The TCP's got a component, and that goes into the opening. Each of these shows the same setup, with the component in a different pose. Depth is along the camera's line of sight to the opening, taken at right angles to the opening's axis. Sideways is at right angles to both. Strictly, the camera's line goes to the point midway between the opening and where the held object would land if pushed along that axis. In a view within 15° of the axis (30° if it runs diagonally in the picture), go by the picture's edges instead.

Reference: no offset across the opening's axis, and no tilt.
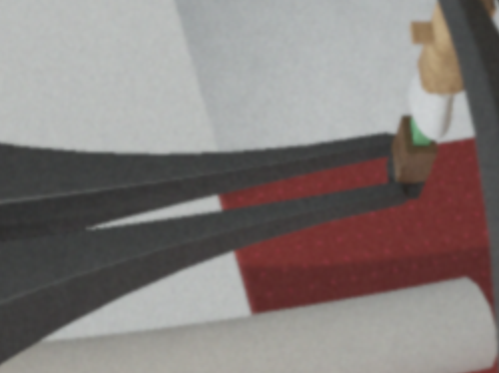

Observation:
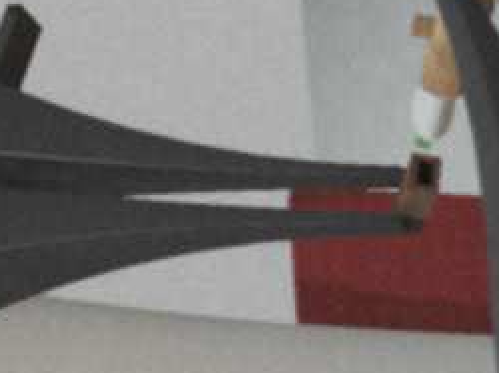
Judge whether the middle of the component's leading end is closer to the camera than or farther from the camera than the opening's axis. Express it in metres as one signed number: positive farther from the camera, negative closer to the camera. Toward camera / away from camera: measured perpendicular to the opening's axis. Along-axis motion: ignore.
0.002
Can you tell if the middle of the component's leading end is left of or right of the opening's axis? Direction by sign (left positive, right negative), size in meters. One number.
0.003
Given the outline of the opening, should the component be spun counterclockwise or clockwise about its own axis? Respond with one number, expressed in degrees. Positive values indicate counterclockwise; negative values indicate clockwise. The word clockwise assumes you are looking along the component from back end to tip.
2
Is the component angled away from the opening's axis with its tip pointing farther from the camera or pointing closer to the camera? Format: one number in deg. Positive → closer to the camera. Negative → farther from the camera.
0
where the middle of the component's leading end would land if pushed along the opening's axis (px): (414, 161)

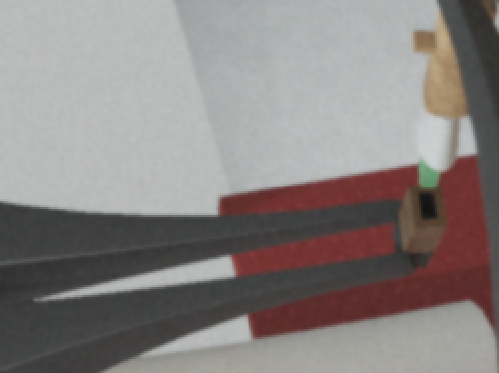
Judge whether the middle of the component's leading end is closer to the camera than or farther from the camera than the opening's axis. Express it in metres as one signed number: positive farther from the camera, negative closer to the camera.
0.004
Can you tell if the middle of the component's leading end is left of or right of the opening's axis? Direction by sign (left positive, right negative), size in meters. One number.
0.002
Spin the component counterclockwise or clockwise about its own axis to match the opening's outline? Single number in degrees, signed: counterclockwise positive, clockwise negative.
6
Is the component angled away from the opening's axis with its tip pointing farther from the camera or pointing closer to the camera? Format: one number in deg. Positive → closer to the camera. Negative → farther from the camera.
10
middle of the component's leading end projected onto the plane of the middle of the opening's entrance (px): (425, 181)

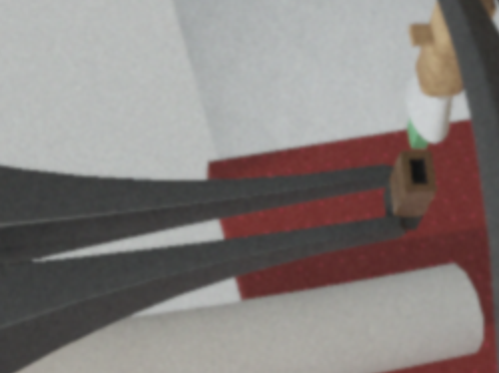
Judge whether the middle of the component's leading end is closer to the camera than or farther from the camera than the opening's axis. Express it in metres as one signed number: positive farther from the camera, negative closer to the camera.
0.005
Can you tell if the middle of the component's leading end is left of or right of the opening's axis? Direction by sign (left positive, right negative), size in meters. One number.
0.003
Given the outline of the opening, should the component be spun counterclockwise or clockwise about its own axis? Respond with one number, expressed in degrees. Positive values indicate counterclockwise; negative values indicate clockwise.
-3
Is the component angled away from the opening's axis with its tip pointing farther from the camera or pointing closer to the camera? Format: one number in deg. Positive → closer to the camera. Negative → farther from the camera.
3
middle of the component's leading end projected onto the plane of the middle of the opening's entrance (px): (413, 143)

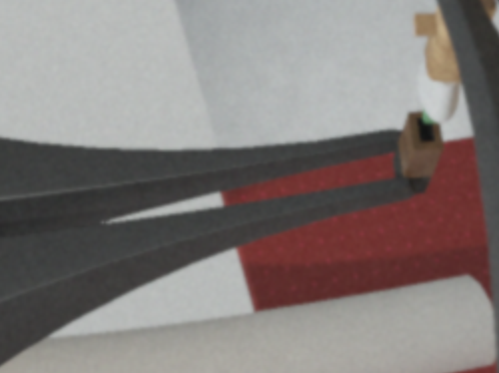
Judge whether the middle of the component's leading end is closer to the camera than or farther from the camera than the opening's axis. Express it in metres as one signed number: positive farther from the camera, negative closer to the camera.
0.002
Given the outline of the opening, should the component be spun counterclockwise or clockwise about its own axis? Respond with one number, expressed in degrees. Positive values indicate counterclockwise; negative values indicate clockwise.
3
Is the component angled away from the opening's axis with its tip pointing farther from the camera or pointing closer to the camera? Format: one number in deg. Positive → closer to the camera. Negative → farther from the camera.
-6
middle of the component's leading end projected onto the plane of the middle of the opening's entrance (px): (426, 121)

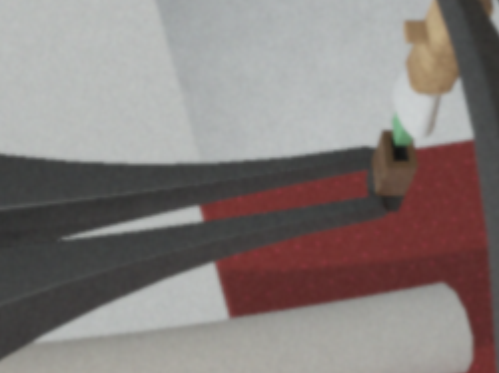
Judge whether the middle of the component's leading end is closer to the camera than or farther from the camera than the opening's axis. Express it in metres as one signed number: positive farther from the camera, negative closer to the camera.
0.001
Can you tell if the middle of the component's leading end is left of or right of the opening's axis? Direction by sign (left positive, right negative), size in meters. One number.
0.001
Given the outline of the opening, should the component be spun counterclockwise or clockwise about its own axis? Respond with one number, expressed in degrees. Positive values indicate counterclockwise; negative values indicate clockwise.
-2
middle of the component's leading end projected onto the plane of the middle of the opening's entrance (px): (397, 141)
